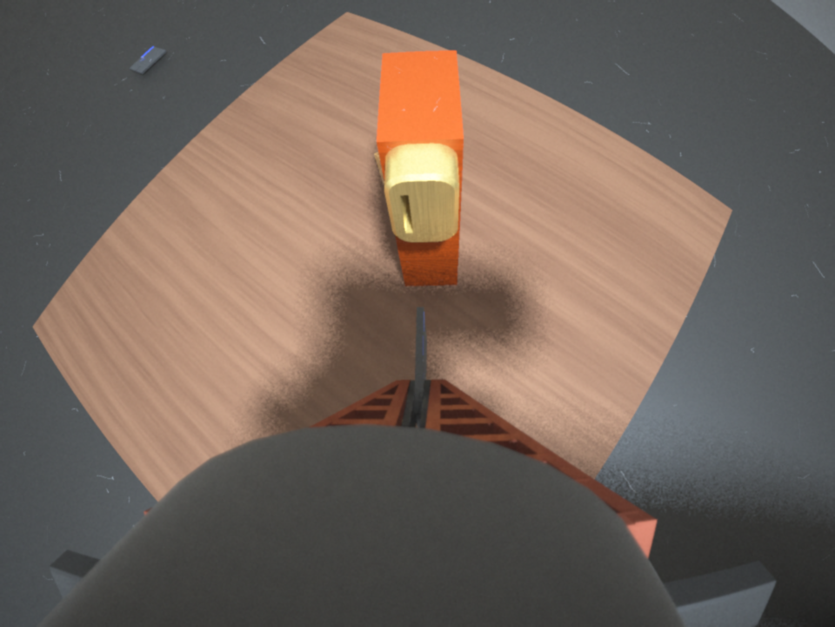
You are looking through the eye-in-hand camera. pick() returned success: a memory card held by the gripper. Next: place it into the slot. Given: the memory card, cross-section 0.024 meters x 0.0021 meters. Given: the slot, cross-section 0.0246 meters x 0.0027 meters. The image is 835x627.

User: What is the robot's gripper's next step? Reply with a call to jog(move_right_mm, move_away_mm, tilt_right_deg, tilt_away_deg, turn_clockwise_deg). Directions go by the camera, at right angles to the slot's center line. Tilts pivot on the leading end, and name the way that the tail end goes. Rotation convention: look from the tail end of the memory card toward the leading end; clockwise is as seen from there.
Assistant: jog(-5.0, -1.0, 1, 6, 0)
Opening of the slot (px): x=407, y=215
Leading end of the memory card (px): x=422, y=324
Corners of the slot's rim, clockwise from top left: x=400, y=195, x=408, y=195, x=413, y=232, x=405, y=233
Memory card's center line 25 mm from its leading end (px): x=420, y=401
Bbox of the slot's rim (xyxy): [400, 195, 413, 233]
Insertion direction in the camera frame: [0.00, -0.94, 0.34]
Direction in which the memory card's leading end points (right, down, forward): [0.02, -0.89, 0.45]
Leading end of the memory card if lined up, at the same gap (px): x=406, y=323
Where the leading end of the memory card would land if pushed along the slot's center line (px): x=421, y=216
